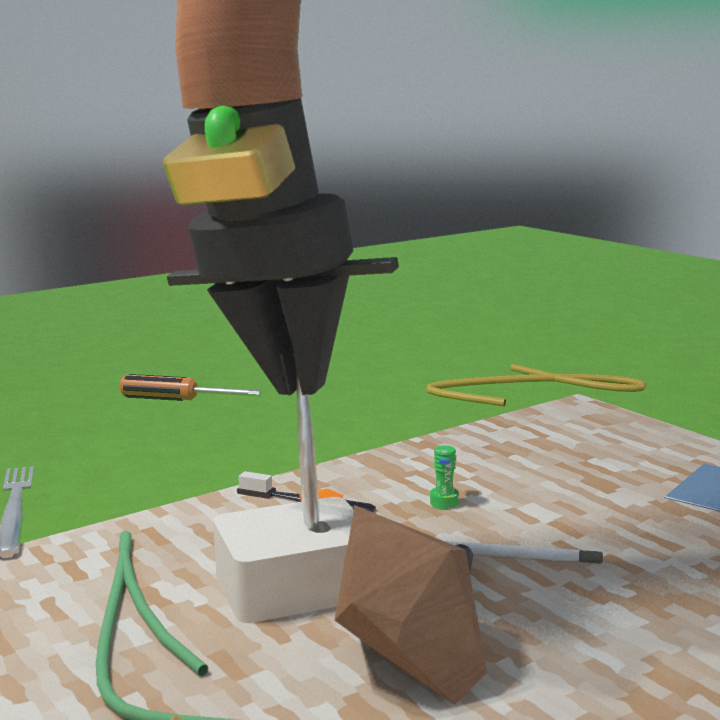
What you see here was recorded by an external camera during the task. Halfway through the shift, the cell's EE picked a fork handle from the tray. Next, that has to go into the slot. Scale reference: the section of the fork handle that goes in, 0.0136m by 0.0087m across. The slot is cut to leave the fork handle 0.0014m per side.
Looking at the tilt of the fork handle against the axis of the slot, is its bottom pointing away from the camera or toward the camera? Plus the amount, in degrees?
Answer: Toward, 6 degrees

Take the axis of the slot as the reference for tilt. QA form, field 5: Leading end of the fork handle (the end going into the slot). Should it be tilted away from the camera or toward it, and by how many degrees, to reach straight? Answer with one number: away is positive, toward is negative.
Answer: 6°

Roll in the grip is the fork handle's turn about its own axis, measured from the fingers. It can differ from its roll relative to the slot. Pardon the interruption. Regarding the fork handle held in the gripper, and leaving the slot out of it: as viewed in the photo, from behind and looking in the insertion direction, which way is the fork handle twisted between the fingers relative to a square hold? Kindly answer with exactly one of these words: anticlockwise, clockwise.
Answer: anticlockwise

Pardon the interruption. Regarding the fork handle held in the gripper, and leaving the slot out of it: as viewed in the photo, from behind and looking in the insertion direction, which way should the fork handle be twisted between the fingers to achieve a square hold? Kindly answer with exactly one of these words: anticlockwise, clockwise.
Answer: clockwise

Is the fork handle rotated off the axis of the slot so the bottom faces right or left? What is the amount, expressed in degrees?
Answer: Right, 3 degrees

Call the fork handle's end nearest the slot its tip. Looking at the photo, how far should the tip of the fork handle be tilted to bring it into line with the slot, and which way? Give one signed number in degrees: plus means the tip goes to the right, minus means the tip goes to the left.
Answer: -3°

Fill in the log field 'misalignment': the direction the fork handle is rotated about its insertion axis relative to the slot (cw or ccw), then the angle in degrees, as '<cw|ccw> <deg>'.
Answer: cw 23

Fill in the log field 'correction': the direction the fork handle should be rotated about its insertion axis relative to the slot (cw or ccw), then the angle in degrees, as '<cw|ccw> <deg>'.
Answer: ccw 23

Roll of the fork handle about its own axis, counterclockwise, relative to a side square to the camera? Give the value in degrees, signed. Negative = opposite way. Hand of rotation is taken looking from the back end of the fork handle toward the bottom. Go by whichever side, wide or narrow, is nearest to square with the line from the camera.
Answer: -7
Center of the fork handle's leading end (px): (312, 526)
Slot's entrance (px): (319, 526)
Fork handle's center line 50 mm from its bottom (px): (305, 439)
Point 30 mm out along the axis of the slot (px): (318, 477)
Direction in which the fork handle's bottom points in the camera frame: [0.06, 0.98, 0.17]
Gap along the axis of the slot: 0.6 mm
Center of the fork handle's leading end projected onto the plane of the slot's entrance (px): (312, 527)
